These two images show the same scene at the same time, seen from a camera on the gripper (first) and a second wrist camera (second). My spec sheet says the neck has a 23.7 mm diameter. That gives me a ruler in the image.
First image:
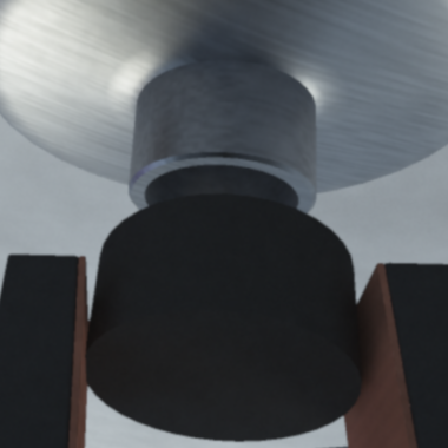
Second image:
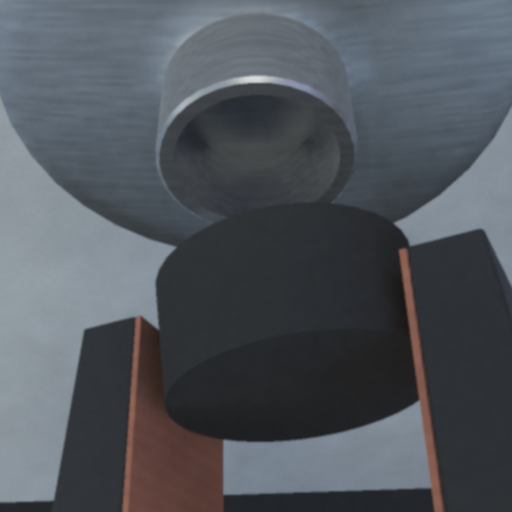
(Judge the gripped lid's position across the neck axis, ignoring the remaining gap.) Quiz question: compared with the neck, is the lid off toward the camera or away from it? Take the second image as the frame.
Away from it
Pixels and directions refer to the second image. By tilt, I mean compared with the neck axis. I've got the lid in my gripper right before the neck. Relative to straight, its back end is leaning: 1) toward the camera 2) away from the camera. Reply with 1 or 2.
2
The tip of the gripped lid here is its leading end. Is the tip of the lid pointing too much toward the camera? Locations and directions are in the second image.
Yes
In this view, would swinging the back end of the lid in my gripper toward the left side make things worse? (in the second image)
No
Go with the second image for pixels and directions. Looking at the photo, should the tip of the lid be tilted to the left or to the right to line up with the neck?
To the right.
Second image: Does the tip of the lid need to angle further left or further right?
Further right
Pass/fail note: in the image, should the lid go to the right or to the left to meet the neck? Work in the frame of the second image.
To the left
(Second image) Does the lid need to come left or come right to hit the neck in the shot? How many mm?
Left, 2.6 mm
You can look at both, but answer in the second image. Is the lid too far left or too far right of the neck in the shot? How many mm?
Right, 2.6 mm
